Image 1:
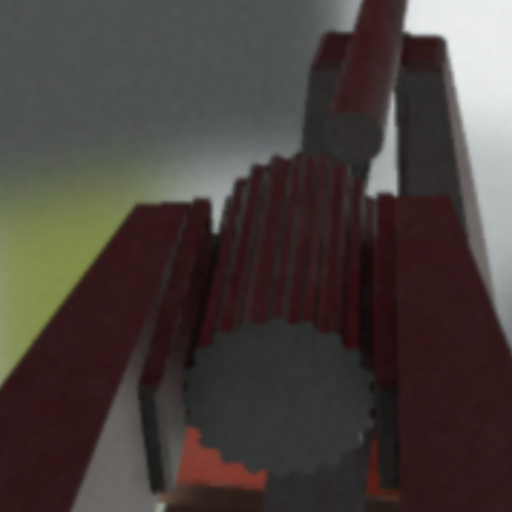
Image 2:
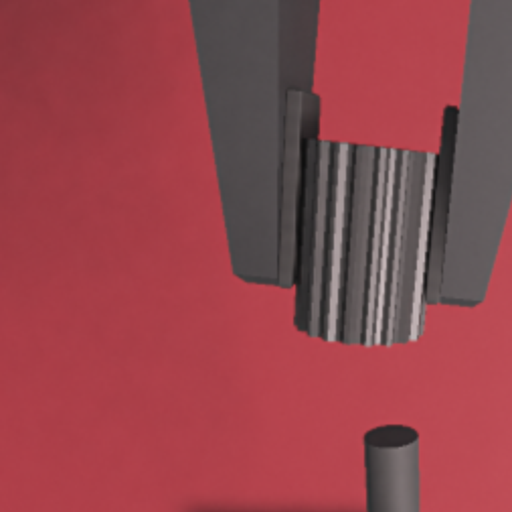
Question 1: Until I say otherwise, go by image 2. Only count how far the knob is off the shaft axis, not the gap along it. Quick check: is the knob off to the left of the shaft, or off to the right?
It's off to the left.
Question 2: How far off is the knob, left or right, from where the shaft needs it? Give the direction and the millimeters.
3.6 mm left
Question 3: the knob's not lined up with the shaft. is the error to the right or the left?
to the left
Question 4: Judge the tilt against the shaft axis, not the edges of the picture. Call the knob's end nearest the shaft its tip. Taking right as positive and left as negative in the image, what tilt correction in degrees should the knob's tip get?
7°
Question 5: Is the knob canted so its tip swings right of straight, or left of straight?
Left
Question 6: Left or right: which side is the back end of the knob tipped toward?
Right
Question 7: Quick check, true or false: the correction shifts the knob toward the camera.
True
